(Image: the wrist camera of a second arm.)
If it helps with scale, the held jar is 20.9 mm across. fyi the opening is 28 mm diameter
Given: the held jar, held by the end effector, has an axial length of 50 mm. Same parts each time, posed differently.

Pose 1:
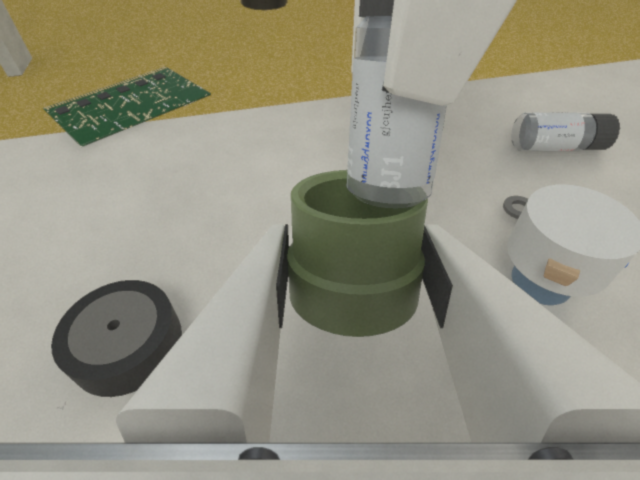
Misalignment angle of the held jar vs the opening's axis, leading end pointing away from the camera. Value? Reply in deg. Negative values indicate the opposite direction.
-1
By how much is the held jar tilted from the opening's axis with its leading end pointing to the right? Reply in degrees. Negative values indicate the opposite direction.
-1
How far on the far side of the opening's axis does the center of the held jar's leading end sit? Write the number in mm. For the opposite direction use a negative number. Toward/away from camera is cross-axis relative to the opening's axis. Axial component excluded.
-2
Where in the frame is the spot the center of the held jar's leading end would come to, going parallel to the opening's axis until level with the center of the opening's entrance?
(387, 196)
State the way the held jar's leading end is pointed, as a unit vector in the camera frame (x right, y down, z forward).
[-0.02, 0.88, 0.47]

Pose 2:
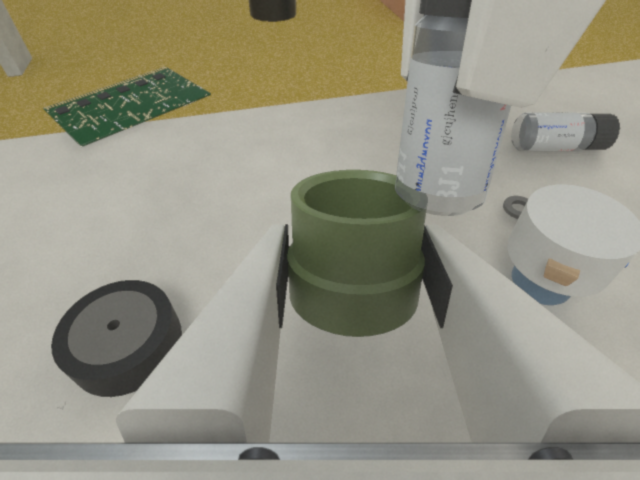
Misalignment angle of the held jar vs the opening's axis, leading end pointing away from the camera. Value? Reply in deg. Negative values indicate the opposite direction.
4
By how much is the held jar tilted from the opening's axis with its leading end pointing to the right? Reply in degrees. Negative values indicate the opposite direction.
-1
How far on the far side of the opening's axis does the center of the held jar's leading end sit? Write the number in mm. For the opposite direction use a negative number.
-3
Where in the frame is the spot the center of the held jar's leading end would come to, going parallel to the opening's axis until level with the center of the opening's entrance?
(437, 202)
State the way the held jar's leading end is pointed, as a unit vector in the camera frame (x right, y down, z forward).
[0.00, 0.83, 0.56]

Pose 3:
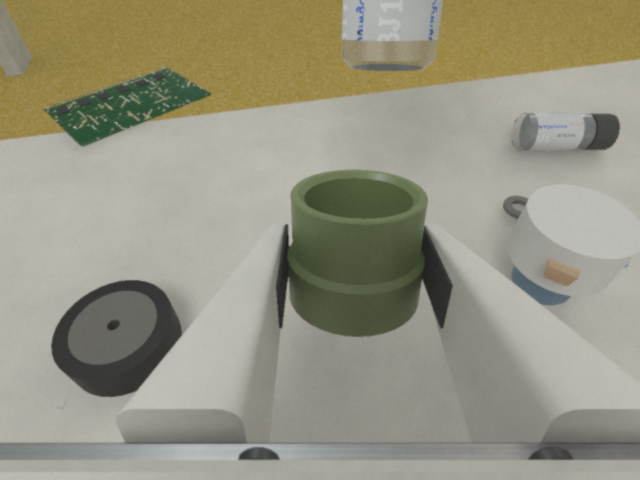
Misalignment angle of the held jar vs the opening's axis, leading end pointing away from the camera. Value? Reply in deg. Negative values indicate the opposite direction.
-1
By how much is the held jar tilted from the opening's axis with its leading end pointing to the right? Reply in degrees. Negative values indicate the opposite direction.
0
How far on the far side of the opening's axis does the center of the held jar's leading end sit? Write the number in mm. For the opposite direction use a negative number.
5
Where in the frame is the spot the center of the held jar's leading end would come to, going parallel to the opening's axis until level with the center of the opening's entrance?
(377, 185)
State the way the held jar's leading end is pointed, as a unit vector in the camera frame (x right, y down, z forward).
[0.00, 0.87, 0.48]

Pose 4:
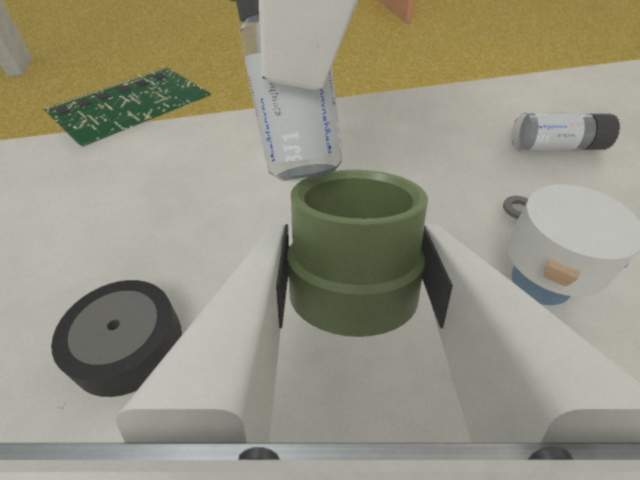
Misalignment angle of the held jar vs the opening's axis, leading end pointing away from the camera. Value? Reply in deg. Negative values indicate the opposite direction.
-5
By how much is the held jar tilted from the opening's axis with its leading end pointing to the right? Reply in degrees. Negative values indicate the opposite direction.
8
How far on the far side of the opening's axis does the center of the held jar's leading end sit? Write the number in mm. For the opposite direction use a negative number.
10
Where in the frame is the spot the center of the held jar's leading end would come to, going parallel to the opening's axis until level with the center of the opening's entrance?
(306, 177)
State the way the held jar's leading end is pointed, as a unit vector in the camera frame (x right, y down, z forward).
[0.14, 0.90, 0.40]

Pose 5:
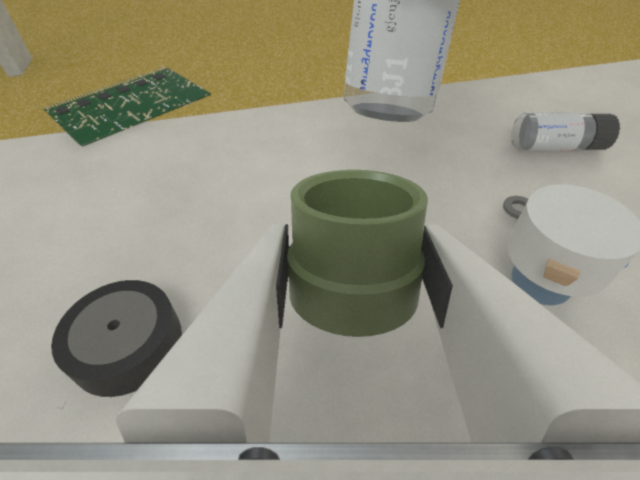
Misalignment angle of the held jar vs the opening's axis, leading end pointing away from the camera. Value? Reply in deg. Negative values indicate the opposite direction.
2
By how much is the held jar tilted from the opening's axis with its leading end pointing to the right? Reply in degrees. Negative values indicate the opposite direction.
-5
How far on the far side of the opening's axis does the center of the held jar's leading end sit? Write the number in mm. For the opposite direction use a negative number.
2
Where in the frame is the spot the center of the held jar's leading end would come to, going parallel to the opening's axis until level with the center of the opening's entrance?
(380, 190)
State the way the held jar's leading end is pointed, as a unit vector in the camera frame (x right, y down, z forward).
[-0.08, 0.85, 0.53]

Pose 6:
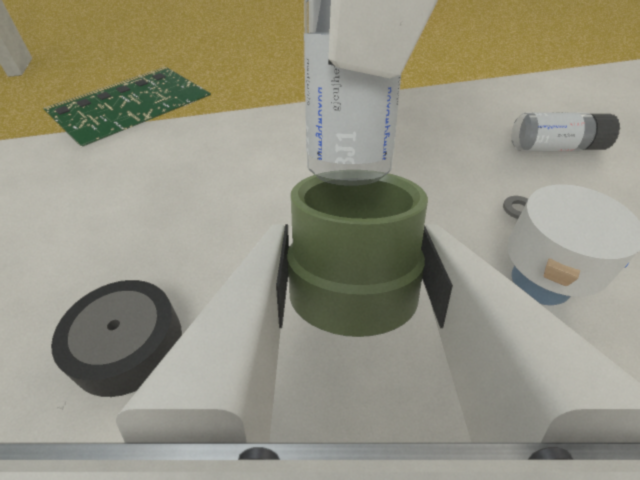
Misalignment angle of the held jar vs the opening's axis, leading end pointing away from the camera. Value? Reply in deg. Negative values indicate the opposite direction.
0
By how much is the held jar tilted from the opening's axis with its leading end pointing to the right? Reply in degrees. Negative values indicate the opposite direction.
0
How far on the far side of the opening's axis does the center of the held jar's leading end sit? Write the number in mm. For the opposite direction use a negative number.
-1
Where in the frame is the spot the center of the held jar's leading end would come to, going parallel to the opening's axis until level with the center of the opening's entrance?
(348, 192)
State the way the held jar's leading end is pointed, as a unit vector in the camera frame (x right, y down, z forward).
[0.00, 0.87, 0.49]

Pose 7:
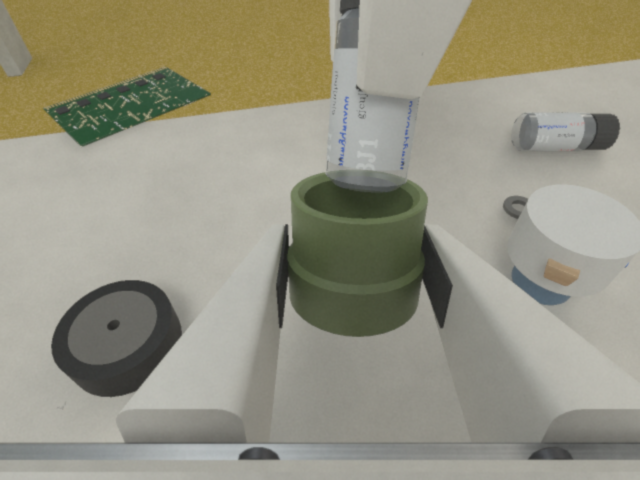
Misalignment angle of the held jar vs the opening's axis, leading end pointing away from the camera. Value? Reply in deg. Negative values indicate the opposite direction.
-8
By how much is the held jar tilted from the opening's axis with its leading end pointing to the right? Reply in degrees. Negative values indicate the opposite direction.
-3
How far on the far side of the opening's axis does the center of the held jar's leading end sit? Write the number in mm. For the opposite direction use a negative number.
3
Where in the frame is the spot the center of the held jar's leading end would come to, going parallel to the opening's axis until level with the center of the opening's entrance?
(364, 188)
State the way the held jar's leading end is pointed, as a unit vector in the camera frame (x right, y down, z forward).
[-0.07, 0.92, 0.38]

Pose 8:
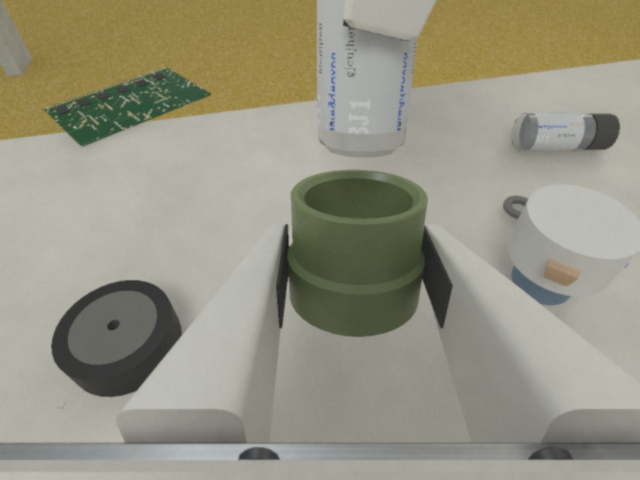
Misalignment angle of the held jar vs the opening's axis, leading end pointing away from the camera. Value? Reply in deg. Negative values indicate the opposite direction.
0
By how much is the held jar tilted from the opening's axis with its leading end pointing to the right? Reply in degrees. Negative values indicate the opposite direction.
0
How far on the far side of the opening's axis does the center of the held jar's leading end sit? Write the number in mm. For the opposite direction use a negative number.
0
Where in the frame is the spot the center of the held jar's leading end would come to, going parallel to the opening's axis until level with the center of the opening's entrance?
(358, 191)
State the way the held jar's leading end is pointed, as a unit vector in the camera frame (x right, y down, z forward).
[0.00, 0.87, 0.49]
